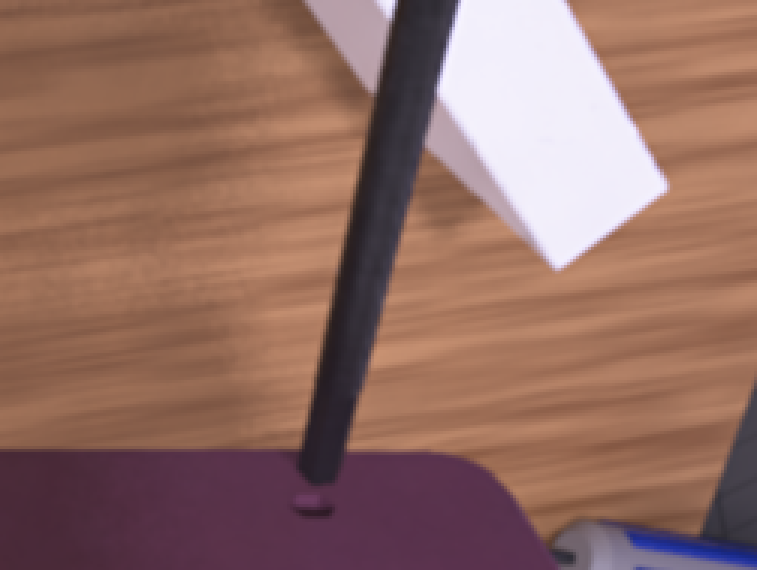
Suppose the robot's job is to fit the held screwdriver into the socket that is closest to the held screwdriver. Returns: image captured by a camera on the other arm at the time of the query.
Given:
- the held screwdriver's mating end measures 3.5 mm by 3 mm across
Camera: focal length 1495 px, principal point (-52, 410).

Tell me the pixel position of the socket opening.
(311, 505)
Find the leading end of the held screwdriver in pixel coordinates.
(318, 471)
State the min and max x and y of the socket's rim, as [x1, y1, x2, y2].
[288, 494, 335, 517]
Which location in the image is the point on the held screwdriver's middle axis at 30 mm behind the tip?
(391, 157)
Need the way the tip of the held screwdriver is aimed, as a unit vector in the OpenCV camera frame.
[0.04, 0.66, 0.75]
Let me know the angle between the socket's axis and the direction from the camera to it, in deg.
59 degrees
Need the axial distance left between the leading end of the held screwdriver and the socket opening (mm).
3 mm
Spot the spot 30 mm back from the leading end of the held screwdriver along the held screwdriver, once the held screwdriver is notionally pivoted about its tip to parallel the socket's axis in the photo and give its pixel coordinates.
(375, 80)
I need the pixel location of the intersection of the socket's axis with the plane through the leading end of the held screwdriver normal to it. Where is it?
(316, 471)
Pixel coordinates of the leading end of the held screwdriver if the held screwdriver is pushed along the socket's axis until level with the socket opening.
(313, 505)
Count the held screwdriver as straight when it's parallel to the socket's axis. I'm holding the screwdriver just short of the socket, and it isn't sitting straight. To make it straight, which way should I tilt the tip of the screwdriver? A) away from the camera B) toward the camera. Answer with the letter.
B
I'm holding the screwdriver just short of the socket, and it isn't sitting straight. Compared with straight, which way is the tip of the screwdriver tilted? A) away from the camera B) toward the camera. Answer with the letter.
A
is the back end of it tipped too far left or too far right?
right
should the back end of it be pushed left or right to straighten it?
left
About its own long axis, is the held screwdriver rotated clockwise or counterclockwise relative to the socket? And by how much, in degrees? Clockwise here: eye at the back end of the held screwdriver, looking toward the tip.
Can't tell exactly from this view: probably between 16 degrees clockwise and 14 degrees counterclockwise. I'd look again from closer, or from another side.
